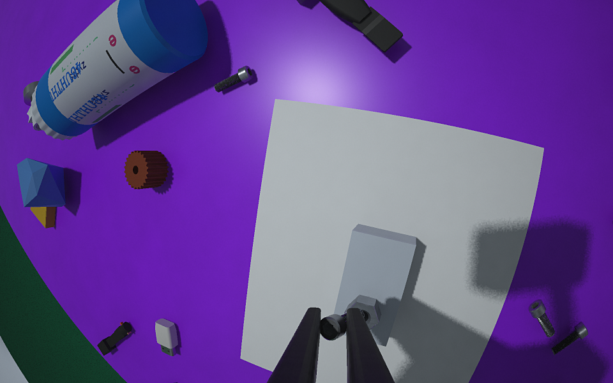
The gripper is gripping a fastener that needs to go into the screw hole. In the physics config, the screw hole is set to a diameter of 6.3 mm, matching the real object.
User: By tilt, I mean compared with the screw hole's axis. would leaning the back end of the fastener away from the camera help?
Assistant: yes

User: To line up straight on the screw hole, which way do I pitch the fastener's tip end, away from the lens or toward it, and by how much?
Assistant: Toward the lens, 6°

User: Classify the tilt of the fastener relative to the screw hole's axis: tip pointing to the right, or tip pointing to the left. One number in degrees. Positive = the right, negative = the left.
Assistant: 19

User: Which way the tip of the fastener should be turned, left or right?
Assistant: It should be turned to the left.

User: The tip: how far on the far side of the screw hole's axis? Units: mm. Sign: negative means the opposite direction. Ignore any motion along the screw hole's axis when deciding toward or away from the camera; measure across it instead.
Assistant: -7.7

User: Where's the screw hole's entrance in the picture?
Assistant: [361, 317]

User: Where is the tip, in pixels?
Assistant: [358, 314]

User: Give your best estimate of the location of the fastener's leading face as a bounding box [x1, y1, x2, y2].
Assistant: [352, 308, 364, 321]

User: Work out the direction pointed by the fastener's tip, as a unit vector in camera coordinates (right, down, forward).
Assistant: [0.58, 0.11, 0.81]

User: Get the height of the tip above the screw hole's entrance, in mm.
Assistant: 12.4 mm

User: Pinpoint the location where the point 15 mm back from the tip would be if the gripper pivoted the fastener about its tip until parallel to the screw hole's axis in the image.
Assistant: [351, 331]

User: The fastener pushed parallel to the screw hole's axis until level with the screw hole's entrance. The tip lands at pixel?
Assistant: [363, 303]
